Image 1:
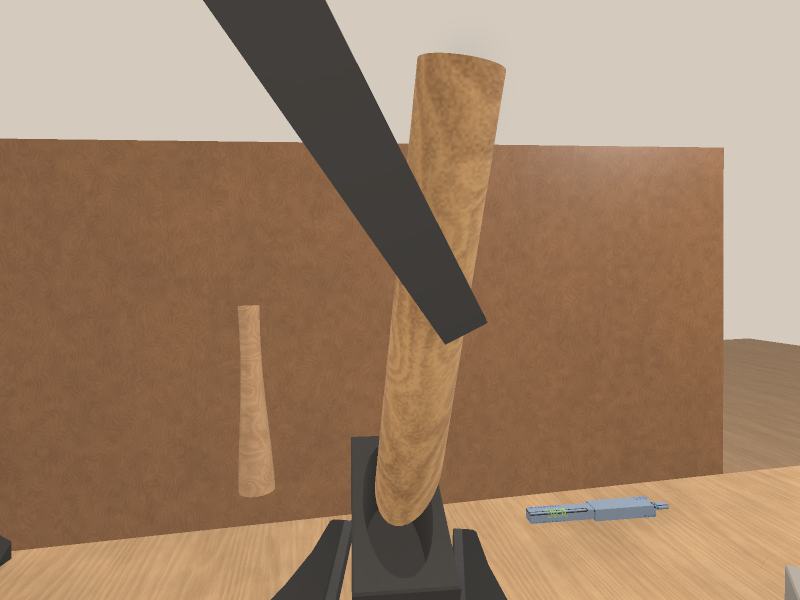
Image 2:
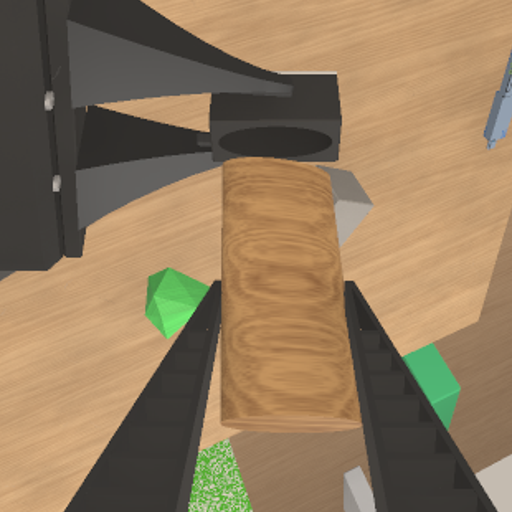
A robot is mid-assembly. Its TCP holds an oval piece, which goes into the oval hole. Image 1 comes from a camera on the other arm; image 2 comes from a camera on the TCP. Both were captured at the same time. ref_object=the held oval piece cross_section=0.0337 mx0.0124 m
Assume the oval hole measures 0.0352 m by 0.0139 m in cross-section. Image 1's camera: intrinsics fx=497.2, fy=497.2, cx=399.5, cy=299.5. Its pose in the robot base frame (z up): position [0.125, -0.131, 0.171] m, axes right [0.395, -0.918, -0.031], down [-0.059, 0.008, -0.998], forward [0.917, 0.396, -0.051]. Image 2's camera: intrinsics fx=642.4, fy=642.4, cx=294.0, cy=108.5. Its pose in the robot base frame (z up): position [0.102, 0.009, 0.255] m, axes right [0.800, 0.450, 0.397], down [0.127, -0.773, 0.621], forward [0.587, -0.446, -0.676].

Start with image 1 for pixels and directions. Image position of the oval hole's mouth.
(396, 499)
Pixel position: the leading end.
(411, 460)
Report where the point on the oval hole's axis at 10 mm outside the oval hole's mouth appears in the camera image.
(398, 461)
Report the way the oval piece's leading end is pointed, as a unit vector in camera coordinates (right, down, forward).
[-0.10, 0.92, 0.37]
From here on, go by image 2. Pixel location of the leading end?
(277, 171)
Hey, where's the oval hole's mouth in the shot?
(275, 142)
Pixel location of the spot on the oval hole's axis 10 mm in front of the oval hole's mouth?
(275, 166)
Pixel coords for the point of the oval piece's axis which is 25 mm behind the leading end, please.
(281, 245)
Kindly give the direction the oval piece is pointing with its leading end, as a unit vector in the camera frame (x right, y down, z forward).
[-0.07, -0.74, 0.67]
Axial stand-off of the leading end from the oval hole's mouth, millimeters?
10 mm
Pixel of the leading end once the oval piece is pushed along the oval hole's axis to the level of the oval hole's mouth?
(277, 148)
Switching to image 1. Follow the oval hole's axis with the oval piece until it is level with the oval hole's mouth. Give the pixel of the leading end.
(409, 496)
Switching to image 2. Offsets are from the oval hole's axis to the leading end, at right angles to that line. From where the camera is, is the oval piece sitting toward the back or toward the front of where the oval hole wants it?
back
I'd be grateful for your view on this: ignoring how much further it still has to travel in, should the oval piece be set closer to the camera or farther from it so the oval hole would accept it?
closer
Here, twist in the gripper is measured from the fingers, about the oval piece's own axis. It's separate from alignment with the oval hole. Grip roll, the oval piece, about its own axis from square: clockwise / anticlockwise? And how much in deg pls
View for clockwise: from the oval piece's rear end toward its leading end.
clockwise, 17°
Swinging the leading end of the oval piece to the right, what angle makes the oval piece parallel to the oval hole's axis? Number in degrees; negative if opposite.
3
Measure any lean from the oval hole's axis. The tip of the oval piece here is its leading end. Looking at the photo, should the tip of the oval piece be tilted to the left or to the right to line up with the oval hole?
To the right.
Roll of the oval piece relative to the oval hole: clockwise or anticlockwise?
clockwise
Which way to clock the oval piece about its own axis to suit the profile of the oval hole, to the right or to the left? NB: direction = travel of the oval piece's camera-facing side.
left
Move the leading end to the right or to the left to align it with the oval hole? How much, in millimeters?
0 mm
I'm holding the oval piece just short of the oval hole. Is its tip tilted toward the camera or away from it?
Toward the camera.
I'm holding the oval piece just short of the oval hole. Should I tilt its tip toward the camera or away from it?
Away from the camera.
